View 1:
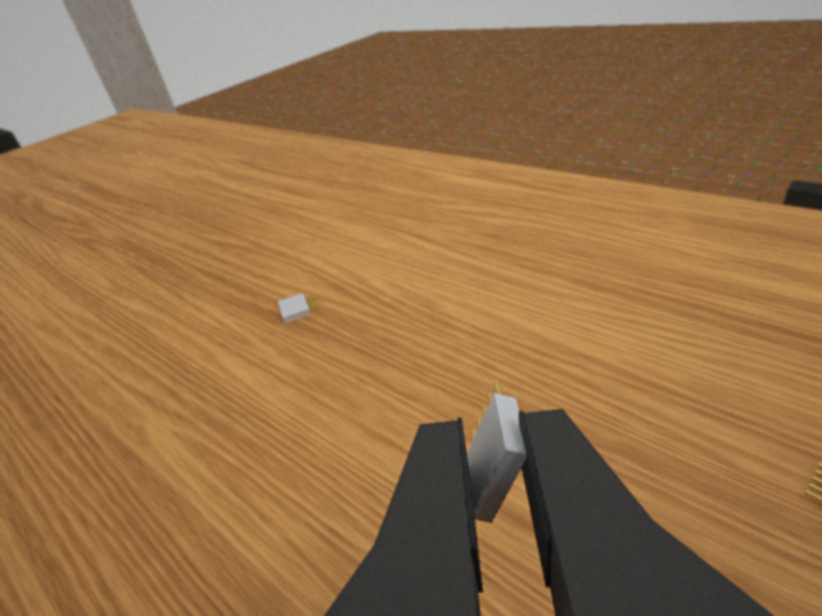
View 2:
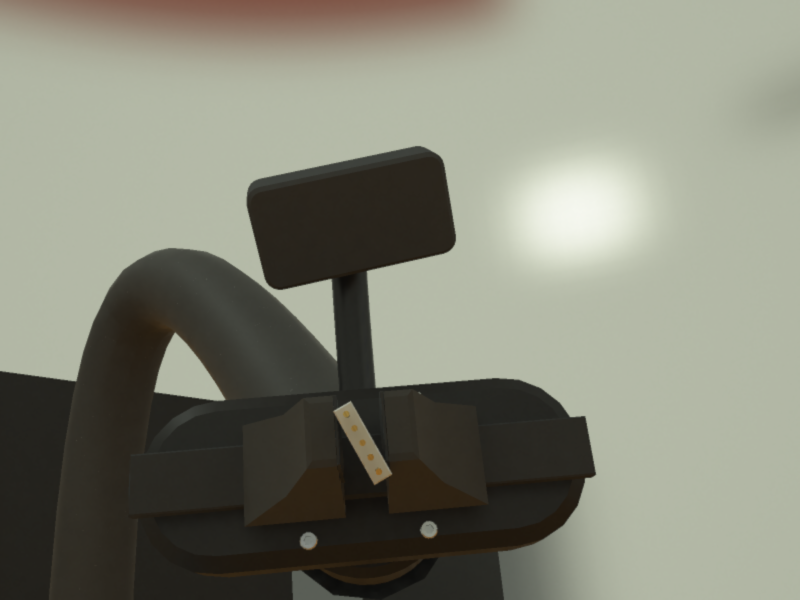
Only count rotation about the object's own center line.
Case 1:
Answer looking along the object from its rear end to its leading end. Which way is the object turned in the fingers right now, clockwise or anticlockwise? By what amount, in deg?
25° clockwise
